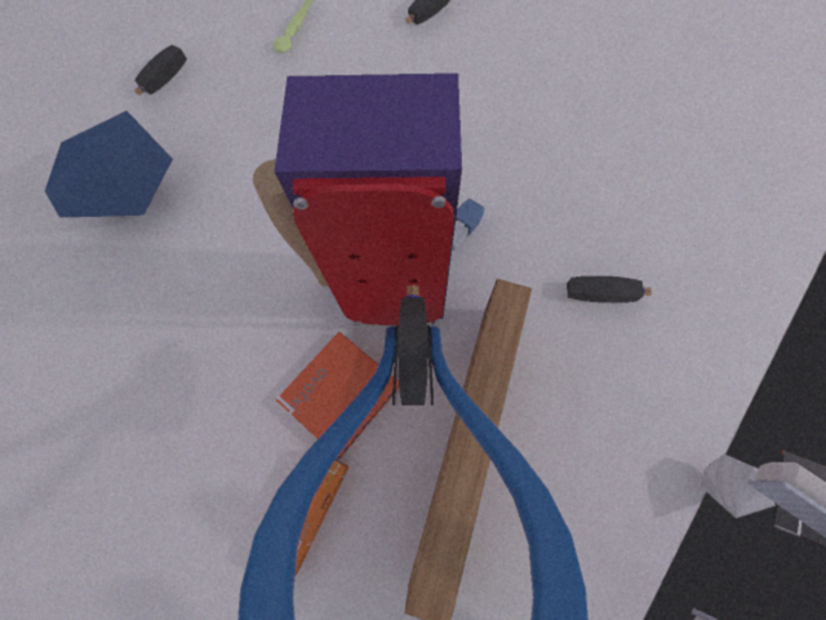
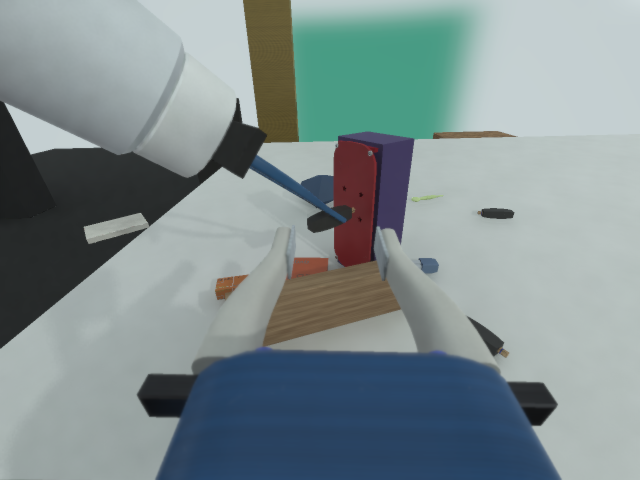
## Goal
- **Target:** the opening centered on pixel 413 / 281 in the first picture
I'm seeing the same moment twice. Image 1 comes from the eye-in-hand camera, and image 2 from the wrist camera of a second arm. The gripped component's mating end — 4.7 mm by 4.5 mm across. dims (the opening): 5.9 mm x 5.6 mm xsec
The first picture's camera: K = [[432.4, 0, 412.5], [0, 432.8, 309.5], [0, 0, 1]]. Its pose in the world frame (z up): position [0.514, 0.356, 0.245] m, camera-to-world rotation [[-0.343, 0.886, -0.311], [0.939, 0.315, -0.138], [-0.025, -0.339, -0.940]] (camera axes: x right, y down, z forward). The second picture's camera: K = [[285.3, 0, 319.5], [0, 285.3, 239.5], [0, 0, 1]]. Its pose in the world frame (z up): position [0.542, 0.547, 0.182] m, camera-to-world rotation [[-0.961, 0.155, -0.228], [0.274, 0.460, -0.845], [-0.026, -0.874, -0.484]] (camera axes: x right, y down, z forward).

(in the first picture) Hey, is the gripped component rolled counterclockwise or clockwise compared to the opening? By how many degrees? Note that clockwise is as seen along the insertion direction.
Unclear from this view: somewhere between 30 degrees clockwise and 21 degrees counterclockwise. I'd look again from closer, or from another side.

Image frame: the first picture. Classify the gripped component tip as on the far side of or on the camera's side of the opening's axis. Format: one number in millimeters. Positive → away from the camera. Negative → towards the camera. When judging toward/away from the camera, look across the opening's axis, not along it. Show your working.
The first picture: tip at (412,287), opening at (413,281)
The second picture: tip at (353,209), opening at (359,219)
Let g be the gap along the axis, d the offset away from the first picture's camera, and s the offset to the right in the first picture
s ≈ -0.3 mm
In the first picture it looks 2.3 mm out along the axis: 0.92 g + 0.4 d = 2.3
In the second picture it looks -10.1 mm across the axis (down is positive): 0.83 d + 0.56 s = -10.1
Solving: g = 7.7 mm, d = -12.0 mm
Answer: -12.0
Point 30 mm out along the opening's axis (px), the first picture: (413,347)
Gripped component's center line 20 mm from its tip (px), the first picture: (412,334)
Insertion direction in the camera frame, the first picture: [0.00, -0.94, 0.34]
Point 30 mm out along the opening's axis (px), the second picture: (334,228)
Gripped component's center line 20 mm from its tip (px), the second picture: (336,216)
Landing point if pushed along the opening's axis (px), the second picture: (360,207)
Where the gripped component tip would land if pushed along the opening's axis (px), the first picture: (413,269)

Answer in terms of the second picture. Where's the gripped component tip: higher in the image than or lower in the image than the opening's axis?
Higher

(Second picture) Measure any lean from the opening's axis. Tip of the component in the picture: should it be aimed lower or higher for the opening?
lower

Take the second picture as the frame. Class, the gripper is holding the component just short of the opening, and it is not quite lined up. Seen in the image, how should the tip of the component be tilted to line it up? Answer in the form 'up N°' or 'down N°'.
down 2°
